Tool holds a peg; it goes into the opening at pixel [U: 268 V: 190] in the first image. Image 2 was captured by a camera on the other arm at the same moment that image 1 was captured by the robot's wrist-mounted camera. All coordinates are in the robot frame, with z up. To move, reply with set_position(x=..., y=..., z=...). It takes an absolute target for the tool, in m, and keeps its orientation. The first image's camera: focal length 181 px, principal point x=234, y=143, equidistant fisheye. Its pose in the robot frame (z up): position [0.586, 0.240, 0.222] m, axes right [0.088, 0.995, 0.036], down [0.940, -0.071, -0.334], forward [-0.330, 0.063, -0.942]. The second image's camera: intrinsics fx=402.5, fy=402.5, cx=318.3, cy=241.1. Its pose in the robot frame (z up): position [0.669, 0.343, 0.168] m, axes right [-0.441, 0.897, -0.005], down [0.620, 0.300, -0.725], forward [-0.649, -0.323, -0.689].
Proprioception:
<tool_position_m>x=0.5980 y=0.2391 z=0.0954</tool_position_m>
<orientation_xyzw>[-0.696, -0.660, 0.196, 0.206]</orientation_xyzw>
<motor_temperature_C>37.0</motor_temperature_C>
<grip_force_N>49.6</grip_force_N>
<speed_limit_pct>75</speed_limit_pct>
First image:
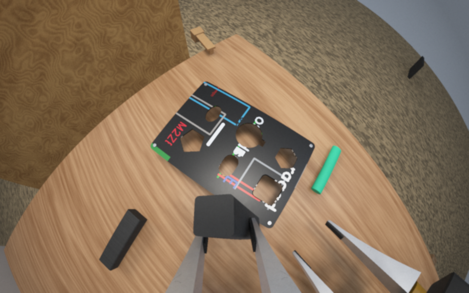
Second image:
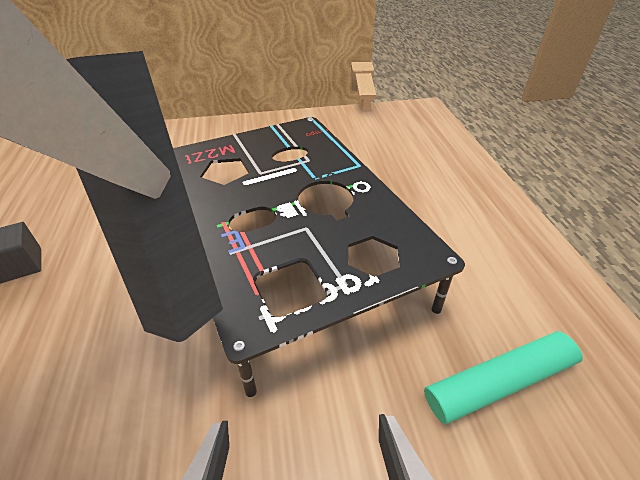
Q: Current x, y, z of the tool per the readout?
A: x=0.5980 y=0.2391 z=0.0954
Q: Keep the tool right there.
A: set_position(x=0.5980, y=0.2391, z=0.0954)
